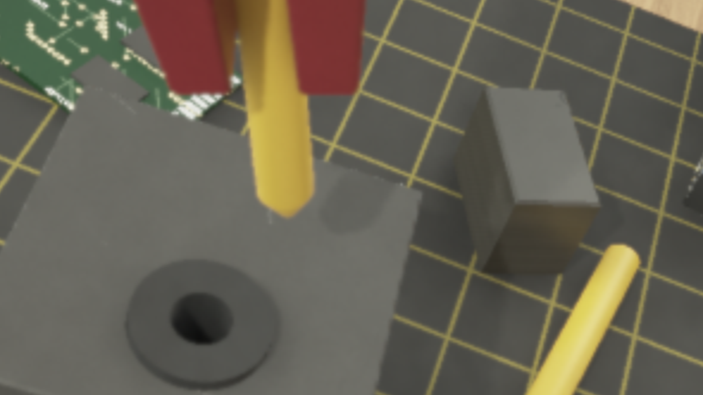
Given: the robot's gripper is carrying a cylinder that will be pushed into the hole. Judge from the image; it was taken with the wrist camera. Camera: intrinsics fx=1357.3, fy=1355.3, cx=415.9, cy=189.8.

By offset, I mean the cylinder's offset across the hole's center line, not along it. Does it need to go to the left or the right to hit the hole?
left

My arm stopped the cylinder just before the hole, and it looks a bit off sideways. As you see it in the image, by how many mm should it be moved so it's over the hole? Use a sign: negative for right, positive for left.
+7 mm

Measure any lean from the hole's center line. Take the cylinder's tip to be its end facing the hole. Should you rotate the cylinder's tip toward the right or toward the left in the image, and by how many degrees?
Toward the left, 15°

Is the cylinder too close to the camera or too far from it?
Too far

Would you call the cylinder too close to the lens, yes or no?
No
